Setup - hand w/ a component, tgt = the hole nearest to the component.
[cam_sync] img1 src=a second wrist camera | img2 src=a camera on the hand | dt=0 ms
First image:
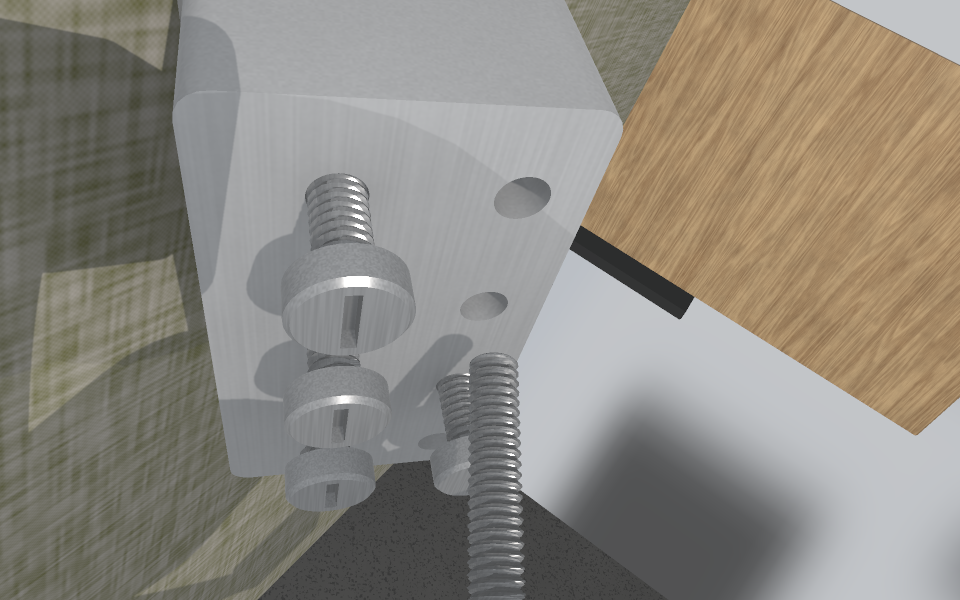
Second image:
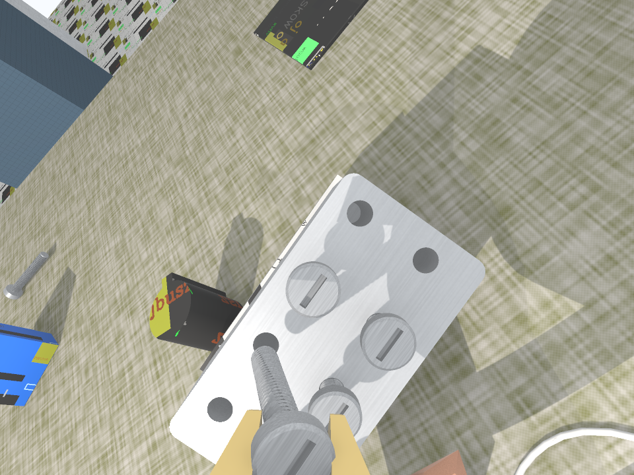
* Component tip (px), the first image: (493, 363)
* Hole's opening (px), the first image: (484, 306)
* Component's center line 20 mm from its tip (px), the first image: (495, 486)
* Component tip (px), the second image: (264, 358)
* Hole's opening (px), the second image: (266, 345)
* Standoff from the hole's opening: 11.3 mm
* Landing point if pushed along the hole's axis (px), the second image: (267, 346)
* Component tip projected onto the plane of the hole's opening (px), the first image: (480, 306)
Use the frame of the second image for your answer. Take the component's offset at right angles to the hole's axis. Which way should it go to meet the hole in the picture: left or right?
Left
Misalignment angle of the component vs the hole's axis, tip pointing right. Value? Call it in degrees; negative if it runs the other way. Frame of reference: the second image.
-11.3
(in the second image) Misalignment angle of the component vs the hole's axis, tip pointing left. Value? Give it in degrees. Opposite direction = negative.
11.3
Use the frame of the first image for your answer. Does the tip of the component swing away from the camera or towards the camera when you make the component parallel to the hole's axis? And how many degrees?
1.1° away
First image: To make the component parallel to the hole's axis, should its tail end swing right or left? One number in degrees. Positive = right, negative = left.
11.3
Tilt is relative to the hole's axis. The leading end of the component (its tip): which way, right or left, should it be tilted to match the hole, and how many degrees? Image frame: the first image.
Left, 11.3°
